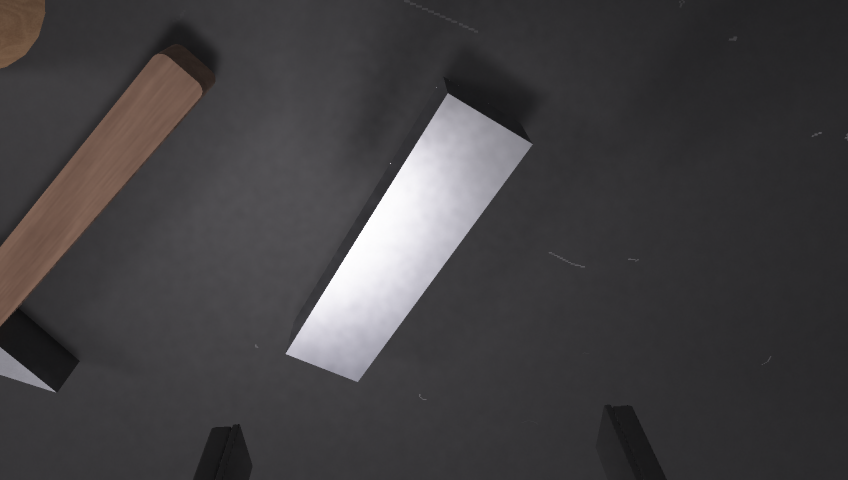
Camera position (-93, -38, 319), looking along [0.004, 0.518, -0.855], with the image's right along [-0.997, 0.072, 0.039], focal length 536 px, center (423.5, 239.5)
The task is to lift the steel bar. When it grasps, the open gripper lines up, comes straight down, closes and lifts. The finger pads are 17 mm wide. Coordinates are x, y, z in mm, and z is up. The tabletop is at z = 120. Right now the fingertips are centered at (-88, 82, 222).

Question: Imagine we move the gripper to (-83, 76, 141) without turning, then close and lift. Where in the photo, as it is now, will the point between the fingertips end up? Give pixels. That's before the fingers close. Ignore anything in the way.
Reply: (401, 254)

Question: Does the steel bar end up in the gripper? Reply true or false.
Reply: false

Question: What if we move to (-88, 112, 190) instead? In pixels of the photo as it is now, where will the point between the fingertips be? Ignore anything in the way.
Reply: (426, 417)

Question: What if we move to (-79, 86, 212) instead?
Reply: (393, 419)

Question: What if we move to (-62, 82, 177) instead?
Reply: (341, 331)

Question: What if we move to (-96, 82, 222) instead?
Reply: (452, 433)

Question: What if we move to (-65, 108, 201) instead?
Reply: (356, 440)

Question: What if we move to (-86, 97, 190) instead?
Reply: (416, 384)
